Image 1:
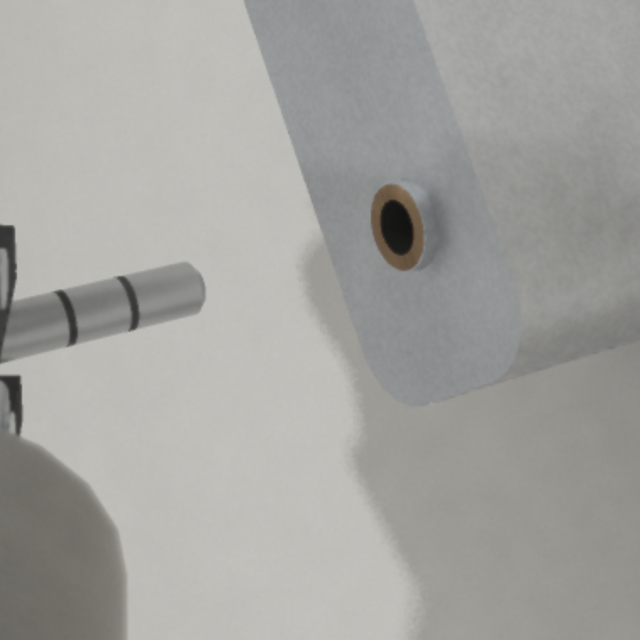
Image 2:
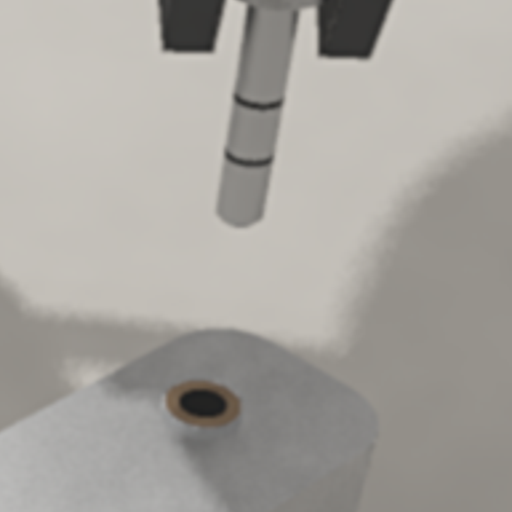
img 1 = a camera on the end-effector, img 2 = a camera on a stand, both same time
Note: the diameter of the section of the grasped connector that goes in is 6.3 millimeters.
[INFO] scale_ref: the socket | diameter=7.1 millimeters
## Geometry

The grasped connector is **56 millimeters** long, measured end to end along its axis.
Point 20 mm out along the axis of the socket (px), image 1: (259, 260)
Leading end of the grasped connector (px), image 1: (196, 286)
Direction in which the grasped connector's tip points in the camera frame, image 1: [0.89, -0.22, 0.41]
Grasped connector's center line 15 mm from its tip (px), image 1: (78, 314)
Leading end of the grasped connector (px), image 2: (238, 218)
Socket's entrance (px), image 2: (203, 403)
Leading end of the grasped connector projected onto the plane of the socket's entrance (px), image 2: (208, 399)
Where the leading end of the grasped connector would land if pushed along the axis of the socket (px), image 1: (401, 237)
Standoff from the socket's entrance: 29 mm
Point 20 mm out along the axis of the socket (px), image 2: (222, 282)
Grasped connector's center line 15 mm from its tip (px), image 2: (256, 109)
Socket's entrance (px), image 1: (396, 227)

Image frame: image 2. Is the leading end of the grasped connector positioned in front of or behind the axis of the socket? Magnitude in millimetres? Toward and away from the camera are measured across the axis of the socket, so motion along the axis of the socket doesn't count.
1 mm behind

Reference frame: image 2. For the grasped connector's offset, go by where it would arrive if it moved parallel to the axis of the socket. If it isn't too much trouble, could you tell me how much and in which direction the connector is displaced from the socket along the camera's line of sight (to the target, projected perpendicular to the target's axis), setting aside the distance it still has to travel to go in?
1 mm away from the camera

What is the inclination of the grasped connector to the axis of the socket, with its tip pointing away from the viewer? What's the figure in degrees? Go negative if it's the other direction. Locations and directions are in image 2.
0
